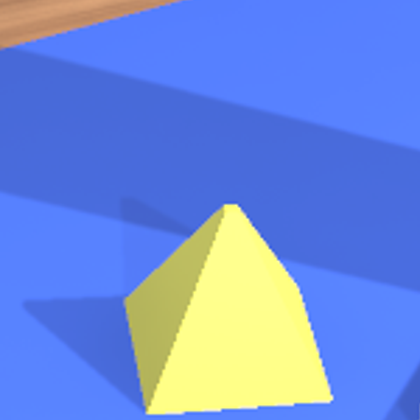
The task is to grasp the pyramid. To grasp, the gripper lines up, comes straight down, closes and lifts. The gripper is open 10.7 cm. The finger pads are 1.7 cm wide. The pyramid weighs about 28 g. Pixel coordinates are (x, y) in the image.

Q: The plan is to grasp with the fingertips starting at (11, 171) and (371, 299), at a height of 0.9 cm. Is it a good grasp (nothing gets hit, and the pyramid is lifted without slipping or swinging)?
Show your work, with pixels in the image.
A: Way in: clear.
The fingers overlap it by 1.0 cm from their tips.
They only catch its edge, so the first finger pushes it aside.
Answer: No
